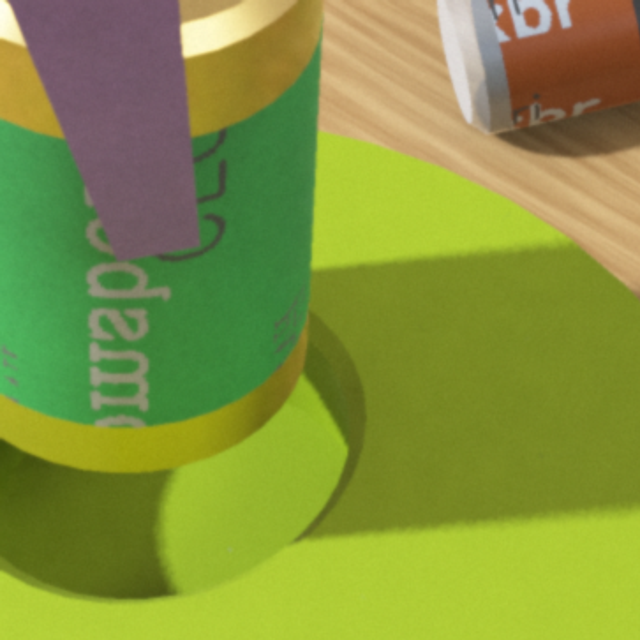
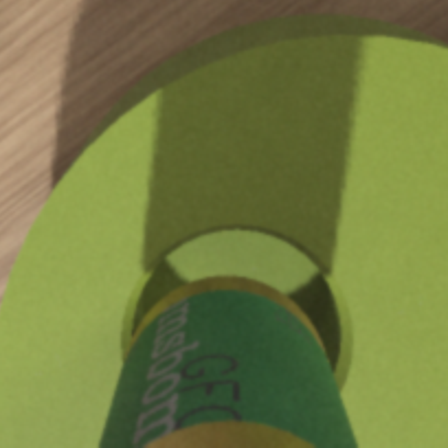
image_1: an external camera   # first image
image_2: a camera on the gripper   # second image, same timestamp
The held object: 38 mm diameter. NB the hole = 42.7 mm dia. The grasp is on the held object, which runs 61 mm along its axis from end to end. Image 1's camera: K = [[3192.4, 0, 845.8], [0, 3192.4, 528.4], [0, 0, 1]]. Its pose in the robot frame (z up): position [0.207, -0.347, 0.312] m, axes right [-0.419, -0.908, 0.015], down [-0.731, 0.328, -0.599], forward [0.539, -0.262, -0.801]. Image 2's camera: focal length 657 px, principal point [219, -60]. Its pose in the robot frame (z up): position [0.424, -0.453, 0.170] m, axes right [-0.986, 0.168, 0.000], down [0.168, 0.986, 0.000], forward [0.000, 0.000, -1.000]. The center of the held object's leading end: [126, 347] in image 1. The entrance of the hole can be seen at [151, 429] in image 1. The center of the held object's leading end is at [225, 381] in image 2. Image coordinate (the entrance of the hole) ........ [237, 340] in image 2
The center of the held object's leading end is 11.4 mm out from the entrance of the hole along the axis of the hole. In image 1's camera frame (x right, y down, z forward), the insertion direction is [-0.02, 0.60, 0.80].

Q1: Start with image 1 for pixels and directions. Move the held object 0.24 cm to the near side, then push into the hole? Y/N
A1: No. Tilt the held object's back end 9° left, pivoting on its leading end. Then make that move, and guide it straight in.
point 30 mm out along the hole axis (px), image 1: [104, 245]
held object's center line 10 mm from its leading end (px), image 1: [125, 283]
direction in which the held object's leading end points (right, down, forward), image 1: [-0.16, 0.62, 0.77]
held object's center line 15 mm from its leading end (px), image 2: [226, 429]
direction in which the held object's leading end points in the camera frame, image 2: [0.00, 0.15, 0.99]
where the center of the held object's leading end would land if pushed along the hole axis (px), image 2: [225, 343]
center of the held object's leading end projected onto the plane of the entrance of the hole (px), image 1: [143, 414]
